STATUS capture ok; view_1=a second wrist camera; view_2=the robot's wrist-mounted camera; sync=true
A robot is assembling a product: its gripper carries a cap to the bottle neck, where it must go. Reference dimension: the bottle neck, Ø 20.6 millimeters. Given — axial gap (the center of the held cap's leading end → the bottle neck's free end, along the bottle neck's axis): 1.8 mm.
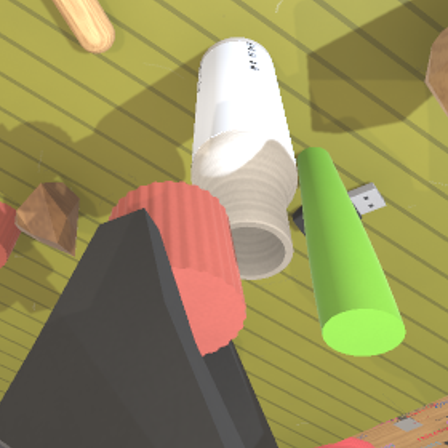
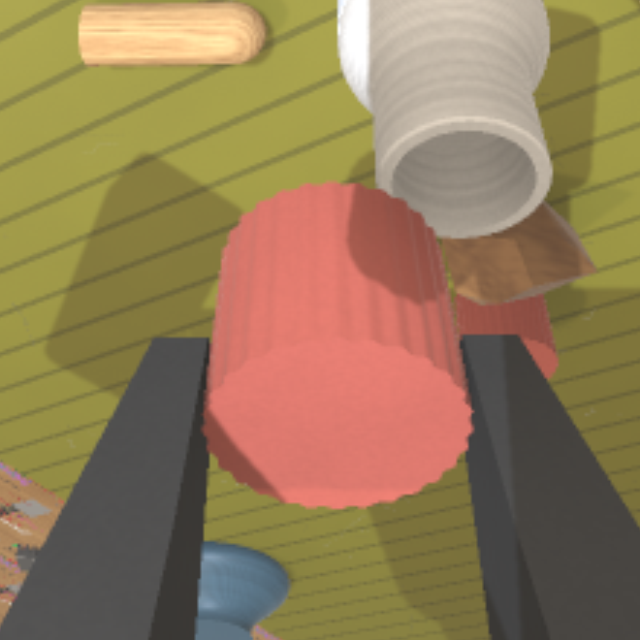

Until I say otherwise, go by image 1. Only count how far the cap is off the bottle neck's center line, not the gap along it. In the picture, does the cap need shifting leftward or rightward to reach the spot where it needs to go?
It needs shifting rightward.
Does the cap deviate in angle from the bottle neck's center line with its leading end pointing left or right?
left
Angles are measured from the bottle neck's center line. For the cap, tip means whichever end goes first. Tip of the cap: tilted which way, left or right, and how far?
7° to the left
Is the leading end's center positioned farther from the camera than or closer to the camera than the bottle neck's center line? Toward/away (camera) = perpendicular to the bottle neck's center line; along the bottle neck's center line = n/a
closer
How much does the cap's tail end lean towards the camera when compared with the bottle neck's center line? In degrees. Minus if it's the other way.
1
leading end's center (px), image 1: (168, 227)
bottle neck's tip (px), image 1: (248, 252)
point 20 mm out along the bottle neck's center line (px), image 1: (254, 332)
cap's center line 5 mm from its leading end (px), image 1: (169, 244)
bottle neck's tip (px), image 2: (463, 183)
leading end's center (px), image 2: (331, 266)
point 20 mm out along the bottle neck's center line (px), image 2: (486, 334)
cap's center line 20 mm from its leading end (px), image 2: (336, 408)
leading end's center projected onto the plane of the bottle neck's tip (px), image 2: (332, 254)
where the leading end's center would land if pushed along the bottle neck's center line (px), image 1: (169, 221)
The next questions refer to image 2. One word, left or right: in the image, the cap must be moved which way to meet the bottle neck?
right
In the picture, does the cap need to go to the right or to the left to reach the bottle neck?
It needs to go to the right.
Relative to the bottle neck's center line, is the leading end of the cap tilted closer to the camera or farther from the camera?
farther
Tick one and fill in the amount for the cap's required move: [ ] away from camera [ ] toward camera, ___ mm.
Toward camera, 12 mm
